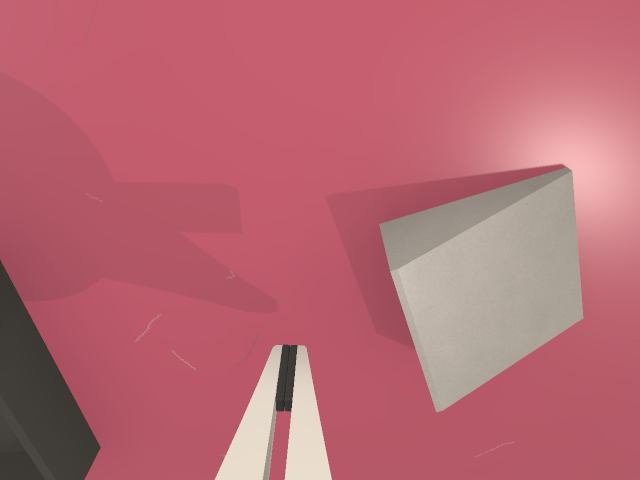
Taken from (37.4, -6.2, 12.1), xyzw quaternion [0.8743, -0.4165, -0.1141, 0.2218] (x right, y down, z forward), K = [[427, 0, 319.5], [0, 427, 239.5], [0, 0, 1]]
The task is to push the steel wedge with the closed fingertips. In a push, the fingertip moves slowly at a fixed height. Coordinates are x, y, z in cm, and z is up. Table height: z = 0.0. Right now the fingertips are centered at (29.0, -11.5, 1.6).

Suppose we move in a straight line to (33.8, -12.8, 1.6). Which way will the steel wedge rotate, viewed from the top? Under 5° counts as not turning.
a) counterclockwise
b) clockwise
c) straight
b

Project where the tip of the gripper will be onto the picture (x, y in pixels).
(425, 277)

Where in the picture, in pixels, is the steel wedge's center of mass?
(469, 293)
